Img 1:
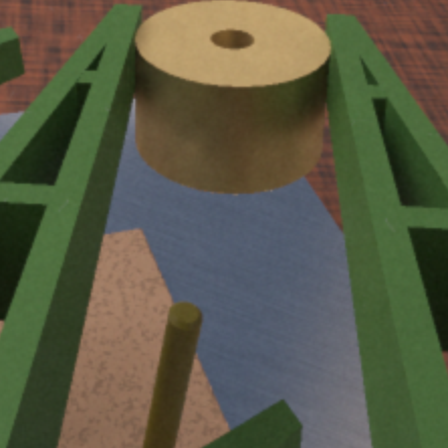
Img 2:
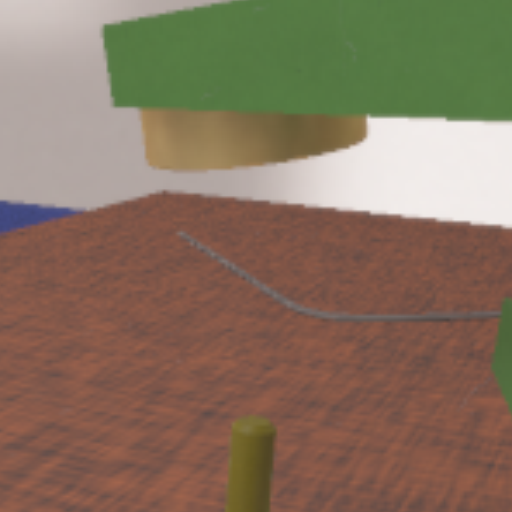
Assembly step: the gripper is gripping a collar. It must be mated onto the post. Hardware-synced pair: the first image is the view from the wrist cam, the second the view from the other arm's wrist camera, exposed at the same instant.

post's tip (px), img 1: x=186, y=312
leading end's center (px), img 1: x=228, y=139
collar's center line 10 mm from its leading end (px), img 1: x=230, y=84
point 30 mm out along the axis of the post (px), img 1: x=212, y=183
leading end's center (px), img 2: x=257, y=148
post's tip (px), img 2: x=254, y=421
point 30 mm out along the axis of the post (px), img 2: x=268, y=203
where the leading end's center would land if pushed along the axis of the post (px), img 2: x=241, y=414
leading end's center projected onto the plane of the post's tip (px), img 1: x=194, y=300
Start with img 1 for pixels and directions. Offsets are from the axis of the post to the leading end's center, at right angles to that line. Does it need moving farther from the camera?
No.
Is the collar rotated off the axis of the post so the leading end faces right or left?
right
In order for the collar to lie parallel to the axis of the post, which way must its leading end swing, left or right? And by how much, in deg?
8° left
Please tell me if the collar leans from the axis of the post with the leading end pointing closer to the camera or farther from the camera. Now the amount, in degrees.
6° closer
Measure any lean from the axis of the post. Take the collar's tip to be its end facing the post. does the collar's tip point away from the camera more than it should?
no
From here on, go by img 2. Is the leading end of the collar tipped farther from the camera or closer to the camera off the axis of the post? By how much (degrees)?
3° farther
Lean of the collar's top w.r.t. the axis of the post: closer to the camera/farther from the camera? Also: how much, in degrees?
3° closer
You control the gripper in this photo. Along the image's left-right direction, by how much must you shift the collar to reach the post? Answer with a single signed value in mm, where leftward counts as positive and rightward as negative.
-2 mm
